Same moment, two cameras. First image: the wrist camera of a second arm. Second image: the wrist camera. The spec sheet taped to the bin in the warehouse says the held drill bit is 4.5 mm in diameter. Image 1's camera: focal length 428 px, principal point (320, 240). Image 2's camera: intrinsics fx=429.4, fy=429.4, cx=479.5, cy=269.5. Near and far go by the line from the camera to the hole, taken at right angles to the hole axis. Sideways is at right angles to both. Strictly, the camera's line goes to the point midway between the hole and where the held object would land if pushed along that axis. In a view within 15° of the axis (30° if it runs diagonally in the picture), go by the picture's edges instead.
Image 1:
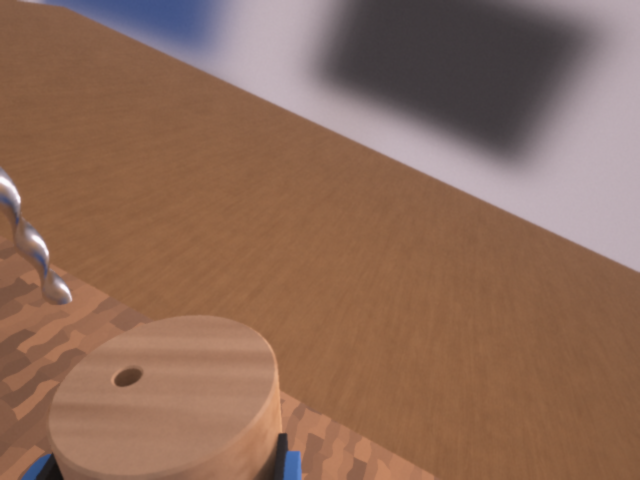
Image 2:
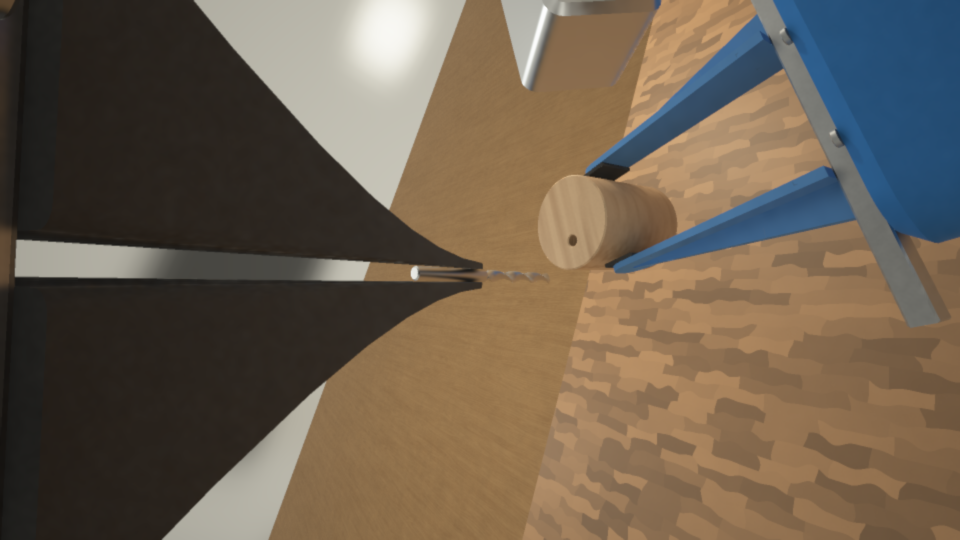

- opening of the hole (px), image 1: (127, 375)
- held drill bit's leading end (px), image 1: (60, 301)
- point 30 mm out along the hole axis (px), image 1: (88, 230)
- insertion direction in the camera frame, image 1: [0.01, 0.90, 0.44]
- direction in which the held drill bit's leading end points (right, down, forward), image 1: [0.04, 0.80, 0.59]
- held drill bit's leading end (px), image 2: (547, 278)
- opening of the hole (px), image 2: (572, 240)
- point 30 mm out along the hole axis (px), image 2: (516, 237)
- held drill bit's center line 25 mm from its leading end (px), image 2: (506, 276)
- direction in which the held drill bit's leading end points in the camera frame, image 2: [0.72, 0.04, 0.69]
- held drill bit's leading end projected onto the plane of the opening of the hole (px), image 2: (567, 277)
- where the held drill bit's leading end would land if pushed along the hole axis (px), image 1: (75, 348)
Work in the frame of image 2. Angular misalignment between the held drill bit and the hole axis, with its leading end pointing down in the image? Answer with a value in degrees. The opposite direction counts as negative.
2
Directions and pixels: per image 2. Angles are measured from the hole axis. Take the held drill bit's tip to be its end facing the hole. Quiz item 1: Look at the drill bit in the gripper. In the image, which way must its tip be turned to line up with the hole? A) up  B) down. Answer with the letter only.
A
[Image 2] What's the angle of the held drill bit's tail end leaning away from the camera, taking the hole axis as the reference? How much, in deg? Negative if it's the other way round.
-10
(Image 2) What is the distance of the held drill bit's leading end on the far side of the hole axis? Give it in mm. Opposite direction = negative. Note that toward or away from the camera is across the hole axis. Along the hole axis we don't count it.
2.4
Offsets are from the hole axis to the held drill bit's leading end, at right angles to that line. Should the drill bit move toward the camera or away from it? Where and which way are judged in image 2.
toward
